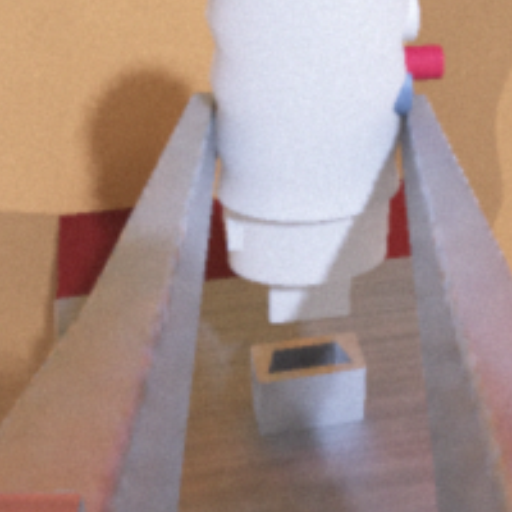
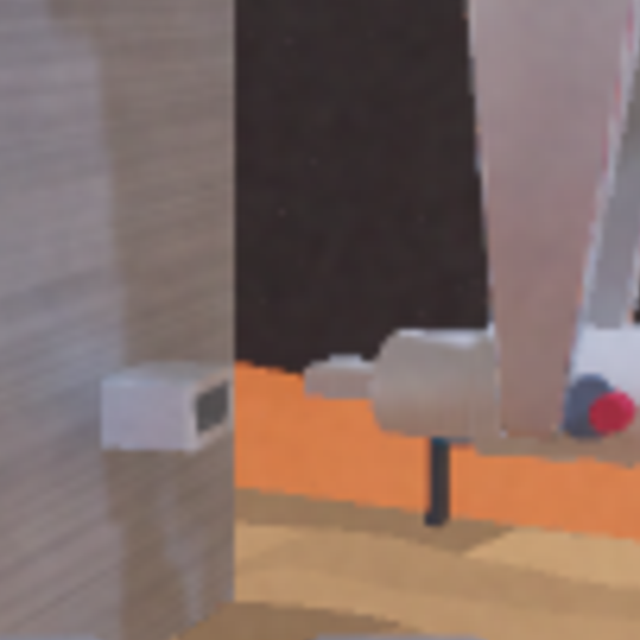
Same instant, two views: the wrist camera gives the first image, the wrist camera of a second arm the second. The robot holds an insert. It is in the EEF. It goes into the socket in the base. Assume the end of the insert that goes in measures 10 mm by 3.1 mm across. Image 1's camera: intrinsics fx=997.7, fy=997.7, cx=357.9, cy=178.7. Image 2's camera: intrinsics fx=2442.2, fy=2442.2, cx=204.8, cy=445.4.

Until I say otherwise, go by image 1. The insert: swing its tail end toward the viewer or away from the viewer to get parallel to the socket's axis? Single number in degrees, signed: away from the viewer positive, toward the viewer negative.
0
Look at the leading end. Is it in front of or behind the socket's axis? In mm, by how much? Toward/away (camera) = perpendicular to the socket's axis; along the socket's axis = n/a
In front, 4 mm
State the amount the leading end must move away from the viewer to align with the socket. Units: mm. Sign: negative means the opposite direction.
4
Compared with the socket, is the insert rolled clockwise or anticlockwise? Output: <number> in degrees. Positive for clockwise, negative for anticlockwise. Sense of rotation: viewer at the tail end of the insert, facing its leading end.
2
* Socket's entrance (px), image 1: [307, 356]
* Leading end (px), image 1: [308, 311]
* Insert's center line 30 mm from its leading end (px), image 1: [309, 104]
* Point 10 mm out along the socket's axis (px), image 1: [308, 300]
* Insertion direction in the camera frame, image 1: [-0.03, 0.83, 0.56]
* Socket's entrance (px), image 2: [211, 408]
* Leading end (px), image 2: [316, 377]
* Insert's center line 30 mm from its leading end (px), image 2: [594, 394]
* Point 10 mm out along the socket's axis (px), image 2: [298, 413]
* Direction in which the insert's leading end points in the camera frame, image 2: [-0.94, -0.07, 0.35]
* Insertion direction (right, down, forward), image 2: [-0.94, -0.07, 0.35]
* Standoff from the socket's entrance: 12 mm
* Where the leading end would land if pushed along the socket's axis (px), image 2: [213, 371]
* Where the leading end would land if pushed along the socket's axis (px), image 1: [308, 378]
